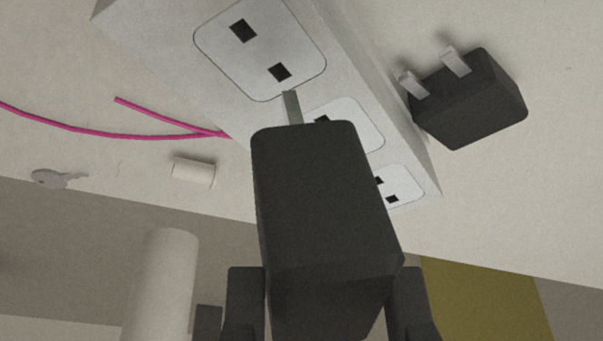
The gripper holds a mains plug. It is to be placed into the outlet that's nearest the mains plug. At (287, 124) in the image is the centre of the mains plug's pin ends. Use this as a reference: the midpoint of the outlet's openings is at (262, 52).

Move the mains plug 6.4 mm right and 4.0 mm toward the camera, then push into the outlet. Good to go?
Not yet. That move goes the wrong way. Tilt the mains plug's tail end 5° left and 3° away from the camera, pivoting on its tip. Turn it 33° counterclockwise, as seen from its tail end. Move the mains plug 6.4 mm left and 4.0 mm toward the camera. Then push it straight in.

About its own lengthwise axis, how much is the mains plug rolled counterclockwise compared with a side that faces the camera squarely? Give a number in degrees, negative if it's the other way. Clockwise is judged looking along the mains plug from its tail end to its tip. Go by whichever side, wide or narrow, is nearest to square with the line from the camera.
-10
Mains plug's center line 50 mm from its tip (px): (323, 277)
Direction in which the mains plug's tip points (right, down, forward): [-0.15, -0.74, 0.66]
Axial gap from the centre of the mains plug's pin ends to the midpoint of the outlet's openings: 30.1 mm
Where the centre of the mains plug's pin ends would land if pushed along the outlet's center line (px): (281, 60)
